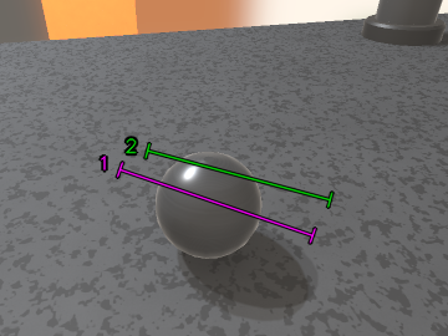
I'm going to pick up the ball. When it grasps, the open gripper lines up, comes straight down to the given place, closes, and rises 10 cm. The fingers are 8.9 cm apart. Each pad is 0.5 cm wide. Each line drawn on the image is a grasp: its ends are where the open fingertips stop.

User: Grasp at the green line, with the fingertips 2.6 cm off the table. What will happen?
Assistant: A finger catches its edge, and pushes it aside.
